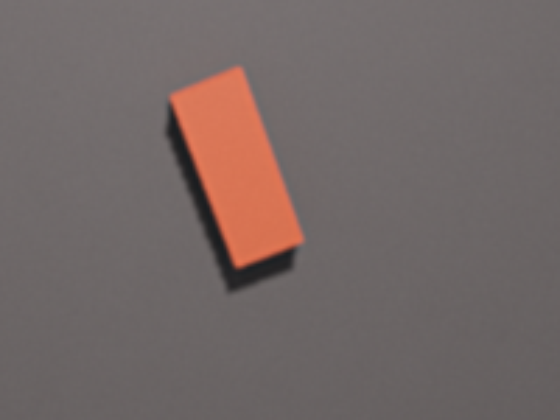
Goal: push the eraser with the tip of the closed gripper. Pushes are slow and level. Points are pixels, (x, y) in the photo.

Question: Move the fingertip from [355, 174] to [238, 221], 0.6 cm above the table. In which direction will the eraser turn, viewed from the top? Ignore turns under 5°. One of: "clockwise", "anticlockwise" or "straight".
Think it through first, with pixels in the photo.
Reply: In the photo, it goes mostly left.
The center of mass is at [236, 168].
The push's line passes below the center of mass.
Pushing left, below the center of mass, turns it clockwise.
Answer: clockwise
